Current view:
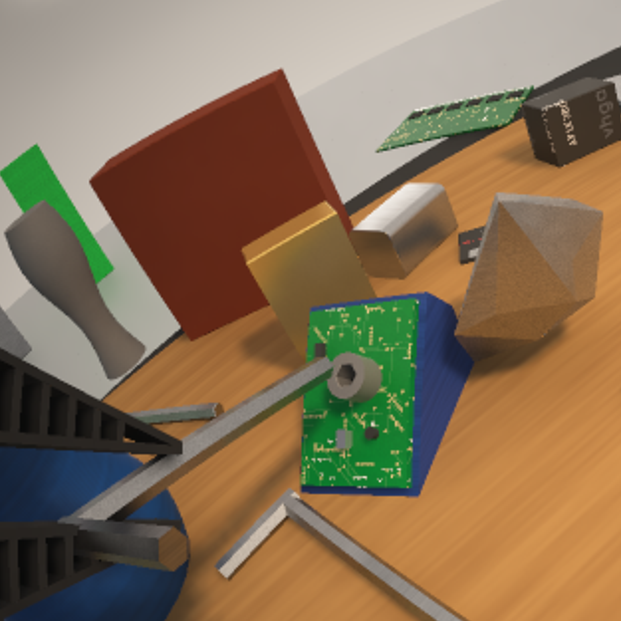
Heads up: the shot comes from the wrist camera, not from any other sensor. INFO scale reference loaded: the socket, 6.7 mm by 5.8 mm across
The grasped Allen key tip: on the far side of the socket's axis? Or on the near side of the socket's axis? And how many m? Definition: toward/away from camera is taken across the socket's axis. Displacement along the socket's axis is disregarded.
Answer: near side, 0.002 m
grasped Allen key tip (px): [324, 366]
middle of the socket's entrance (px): [345, 375]
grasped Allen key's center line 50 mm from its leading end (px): [187, 453]
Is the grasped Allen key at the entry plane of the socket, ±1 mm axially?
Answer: no
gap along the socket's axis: 0.012 m
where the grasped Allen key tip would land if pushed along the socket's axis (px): [352, 374]
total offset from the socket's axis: 0.003 m
